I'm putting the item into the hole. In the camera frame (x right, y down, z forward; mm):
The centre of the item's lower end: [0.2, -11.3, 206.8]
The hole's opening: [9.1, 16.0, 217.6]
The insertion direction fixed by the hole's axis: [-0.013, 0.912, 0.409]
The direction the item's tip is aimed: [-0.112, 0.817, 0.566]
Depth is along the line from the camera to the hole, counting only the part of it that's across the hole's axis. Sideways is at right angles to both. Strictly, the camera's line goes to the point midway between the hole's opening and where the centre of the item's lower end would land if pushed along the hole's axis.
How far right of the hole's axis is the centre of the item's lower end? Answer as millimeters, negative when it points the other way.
-9.4
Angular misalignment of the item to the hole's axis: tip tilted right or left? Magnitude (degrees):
left, 6°
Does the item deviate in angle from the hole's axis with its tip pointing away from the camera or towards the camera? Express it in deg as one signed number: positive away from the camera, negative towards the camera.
+10
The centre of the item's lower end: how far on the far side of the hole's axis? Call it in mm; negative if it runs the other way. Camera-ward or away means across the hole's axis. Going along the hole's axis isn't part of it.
+1.0
